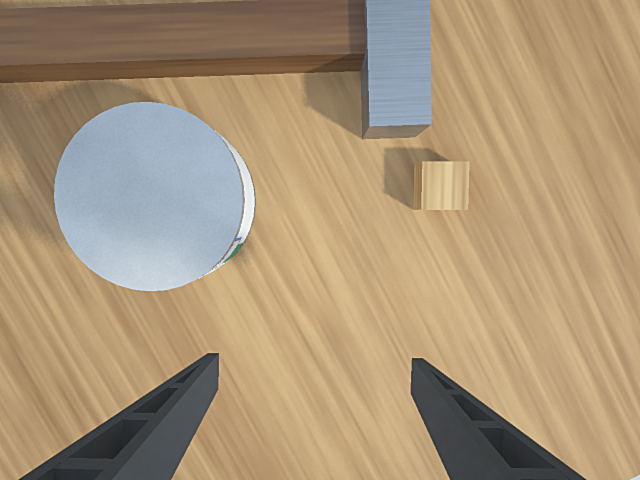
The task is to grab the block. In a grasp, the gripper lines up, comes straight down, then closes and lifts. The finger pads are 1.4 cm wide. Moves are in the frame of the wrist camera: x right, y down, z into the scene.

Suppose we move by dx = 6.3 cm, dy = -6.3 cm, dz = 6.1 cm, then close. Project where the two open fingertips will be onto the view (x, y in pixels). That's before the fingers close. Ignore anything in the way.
(367, 211) and (499, 215)

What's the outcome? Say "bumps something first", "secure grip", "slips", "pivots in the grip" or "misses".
secure grip

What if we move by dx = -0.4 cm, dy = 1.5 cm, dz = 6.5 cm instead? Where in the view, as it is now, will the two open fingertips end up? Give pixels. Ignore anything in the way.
(245, 355) and (374, 358)

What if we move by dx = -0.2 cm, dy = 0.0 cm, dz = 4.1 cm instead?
(237, 340) and (385, 344)

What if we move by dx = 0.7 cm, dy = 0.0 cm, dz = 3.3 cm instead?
(254, 345) and (409, 349)
